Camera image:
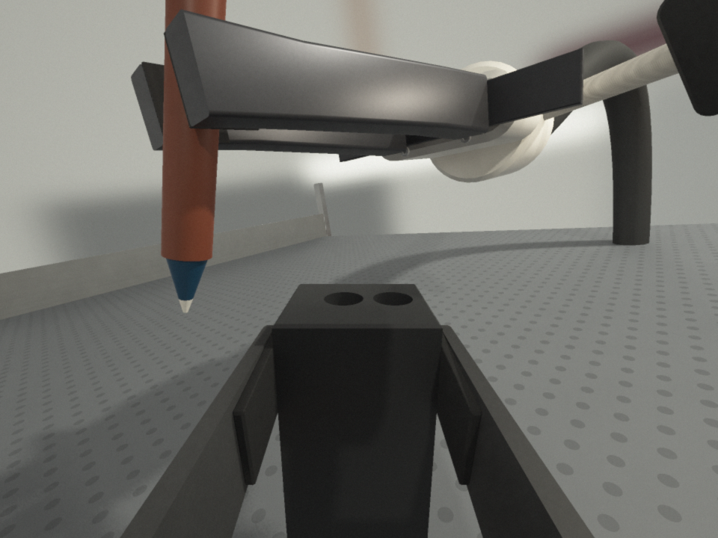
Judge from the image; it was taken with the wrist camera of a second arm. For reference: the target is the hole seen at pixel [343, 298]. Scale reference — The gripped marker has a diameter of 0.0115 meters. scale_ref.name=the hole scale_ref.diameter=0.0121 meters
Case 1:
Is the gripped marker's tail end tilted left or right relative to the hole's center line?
right
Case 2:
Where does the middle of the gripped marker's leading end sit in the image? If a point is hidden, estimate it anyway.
(185, 311)
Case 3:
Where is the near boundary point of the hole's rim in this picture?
(349, 305)
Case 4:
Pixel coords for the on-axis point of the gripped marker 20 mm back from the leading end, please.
(188, 238)
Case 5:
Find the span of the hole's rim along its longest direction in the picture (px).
39
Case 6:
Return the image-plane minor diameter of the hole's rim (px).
13
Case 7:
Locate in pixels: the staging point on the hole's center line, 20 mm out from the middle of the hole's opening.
(342, 233)
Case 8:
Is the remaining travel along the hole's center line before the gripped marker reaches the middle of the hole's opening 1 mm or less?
yes
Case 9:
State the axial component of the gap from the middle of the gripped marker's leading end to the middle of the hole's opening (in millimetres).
0.2
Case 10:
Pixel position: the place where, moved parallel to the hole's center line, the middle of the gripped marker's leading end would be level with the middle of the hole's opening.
(185, 312)
